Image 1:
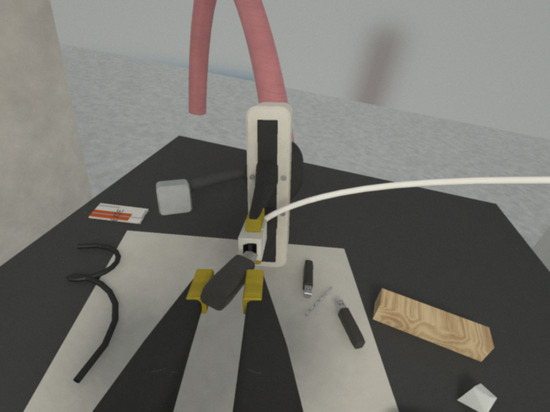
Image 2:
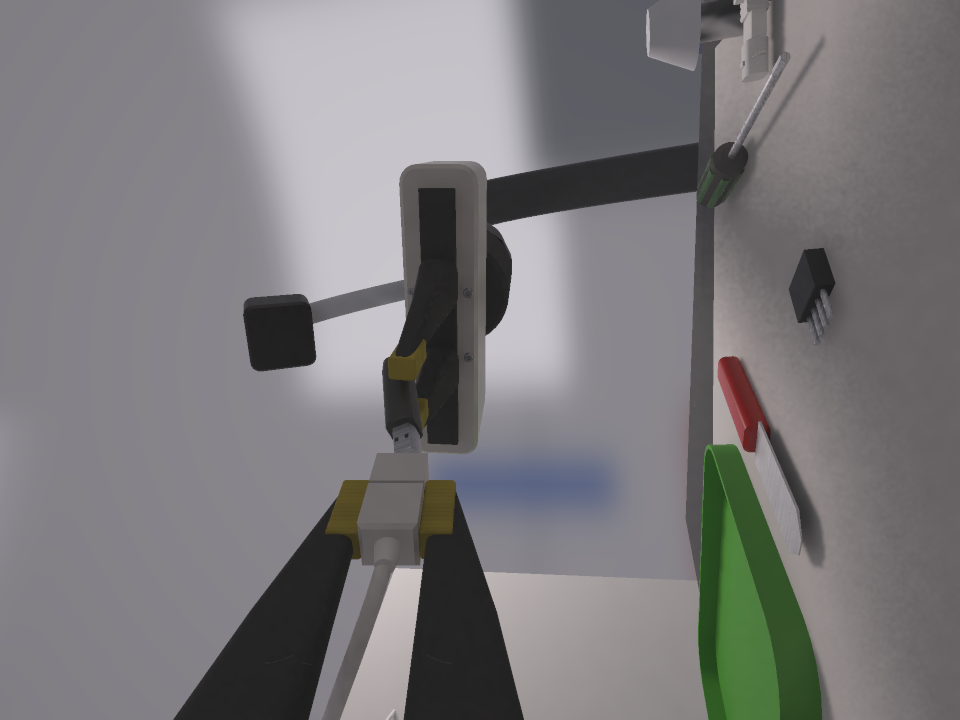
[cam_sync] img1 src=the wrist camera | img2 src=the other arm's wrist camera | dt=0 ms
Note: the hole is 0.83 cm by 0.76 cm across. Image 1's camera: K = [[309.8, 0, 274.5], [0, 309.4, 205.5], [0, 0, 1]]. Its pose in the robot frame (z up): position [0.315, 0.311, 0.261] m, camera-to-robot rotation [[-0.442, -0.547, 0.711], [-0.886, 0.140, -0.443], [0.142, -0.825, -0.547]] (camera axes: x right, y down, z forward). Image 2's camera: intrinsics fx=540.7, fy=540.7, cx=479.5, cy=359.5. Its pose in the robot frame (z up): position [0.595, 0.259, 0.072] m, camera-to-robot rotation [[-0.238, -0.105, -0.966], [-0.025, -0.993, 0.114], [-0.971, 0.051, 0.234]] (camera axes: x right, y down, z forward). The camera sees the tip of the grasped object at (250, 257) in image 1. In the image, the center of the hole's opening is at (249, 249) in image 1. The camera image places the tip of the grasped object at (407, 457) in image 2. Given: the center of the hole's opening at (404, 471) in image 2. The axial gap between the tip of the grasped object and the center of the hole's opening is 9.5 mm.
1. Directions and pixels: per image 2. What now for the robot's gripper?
Tilt the grasped object's back end 12 degrees to the right and 7 degrees away from the viewer, pivoting on its tip. Roll it 19 degrees anticlockwise, as seen from its back end. Move the grasped object 1.7 mm toward the viewer. Then slide it straight in.

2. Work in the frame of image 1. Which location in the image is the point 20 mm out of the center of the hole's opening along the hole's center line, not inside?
(244, 268)

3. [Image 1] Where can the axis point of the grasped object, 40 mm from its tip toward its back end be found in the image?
(222, 287)

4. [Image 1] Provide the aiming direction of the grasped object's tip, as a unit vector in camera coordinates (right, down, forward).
[0.24, -0.18, 0.95]

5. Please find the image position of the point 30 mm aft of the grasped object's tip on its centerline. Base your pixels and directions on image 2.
(401, 398)

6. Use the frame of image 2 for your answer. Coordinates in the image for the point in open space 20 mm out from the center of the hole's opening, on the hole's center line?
(411, 434)

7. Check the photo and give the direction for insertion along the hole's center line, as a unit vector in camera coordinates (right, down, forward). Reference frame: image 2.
[0.00, 0.43, -0.90]

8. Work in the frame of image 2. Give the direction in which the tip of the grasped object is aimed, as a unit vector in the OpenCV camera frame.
[0.18, 0.57, -0.80]

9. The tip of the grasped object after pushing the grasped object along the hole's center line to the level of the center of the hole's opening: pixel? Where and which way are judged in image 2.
(403, 476)

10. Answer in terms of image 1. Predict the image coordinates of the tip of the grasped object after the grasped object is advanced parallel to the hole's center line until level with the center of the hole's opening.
(252, 249)

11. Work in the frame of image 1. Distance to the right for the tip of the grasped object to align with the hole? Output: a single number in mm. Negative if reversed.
-1.6

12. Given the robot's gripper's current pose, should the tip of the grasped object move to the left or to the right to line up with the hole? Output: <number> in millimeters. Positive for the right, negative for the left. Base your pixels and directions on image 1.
-1.6
